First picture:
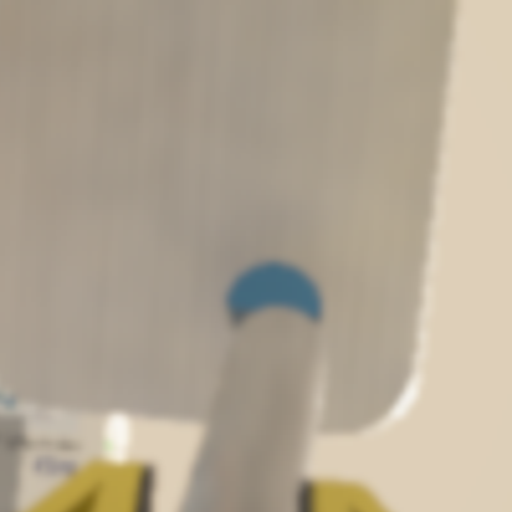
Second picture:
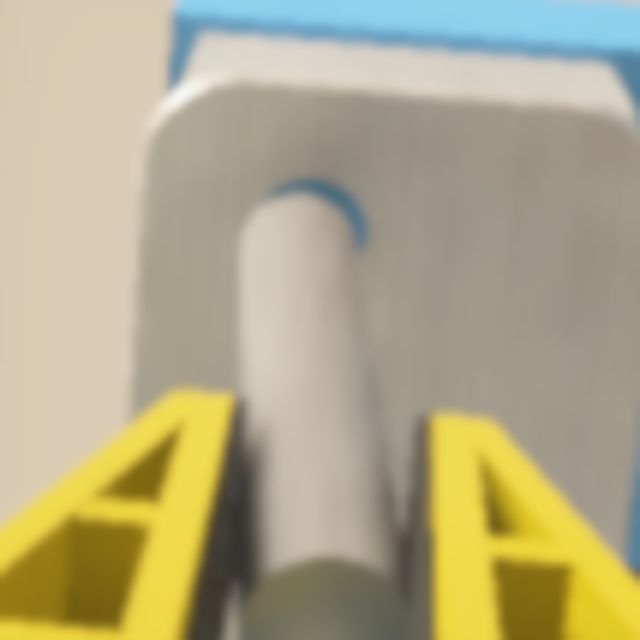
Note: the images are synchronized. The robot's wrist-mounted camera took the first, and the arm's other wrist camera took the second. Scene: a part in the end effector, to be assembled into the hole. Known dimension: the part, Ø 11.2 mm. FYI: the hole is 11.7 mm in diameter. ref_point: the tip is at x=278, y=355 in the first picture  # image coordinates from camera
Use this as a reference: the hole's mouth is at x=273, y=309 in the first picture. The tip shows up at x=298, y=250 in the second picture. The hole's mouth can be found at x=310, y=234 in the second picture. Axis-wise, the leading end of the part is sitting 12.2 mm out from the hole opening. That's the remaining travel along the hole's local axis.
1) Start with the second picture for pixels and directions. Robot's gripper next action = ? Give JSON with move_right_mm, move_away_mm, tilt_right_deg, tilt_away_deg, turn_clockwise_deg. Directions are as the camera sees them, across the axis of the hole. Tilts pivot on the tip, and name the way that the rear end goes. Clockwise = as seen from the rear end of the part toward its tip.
{"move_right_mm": 1.0, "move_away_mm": 1.6, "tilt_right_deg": -3, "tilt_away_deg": 0, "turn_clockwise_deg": 0}
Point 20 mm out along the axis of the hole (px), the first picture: x=269, y=362
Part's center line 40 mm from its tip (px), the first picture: x=248, y=483
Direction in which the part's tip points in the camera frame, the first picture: [0.15, -0.27, 0.95]
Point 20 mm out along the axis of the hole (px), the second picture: x=305, y=290
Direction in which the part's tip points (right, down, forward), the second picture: [0.03, -0.25, 0.97]
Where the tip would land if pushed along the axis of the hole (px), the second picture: x=302, y=218
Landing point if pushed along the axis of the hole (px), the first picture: x=280, y=322
